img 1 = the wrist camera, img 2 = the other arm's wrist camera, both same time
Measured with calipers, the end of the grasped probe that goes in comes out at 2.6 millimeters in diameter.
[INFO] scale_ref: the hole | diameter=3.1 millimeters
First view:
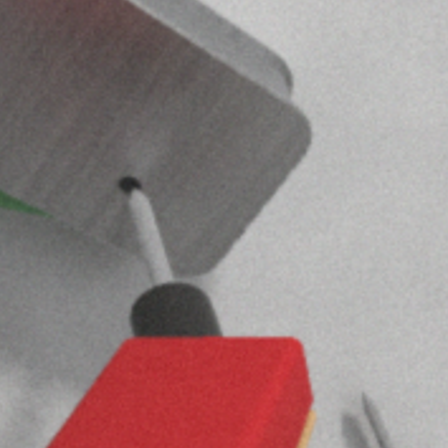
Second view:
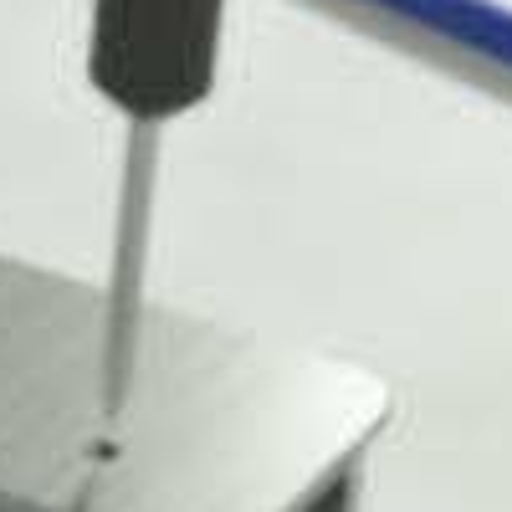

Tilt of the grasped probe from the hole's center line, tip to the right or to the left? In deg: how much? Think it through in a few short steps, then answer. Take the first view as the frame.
Tip at (134, 189)
30 mm back along its center line: (169, 306)
If it were straight, that would be at (140, 299)
The difference has a component of 28.9 px to the right
At about 8.85 px/mm, that's 28.9 / 8.85 = 3.3 mm
Its tail end leans asin(3.3 / 30) = 6° that way, so its tip points to the left
So: Left, 6°

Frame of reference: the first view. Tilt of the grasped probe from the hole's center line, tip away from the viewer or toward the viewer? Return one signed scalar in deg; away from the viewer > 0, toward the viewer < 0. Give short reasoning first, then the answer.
If it were straight, the grasped probe would be seen about 26° from end-on
It's seen about 29° from end-on
Its tail end leans 29 - 26 = 3° away from the viewer, so its tip points toward the viewer
So: -3

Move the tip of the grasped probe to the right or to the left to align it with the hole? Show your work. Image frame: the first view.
Tip at (134, 189), hole at (129, 186)
Gap along the axis ≈ 2.1 mm
Pushed straight in, it lands at (134, 183)
Its miss has a component of 5.3 px to the right
Scale that way ≈ 7.56 px/mm
Offset = 5.3 / 7.56 = 0.7 mm
So: Left

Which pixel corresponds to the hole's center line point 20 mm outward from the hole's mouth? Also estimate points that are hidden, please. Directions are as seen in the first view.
(132, 254)

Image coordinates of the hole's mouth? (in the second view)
(102, 450)

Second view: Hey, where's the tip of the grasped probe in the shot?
(110, 426)

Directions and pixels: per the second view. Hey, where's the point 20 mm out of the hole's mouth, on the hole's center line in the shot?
(98, 238)

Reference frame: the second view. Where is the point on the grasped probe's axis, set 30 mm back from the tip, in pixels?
(147, 102)

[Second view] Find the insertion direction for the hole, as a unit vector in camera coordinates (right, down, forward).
[-0.02, 0.75, 0.66]

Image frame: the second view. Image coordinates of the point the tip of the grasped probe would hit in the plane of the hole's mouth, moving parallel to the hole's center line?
(110, 447)
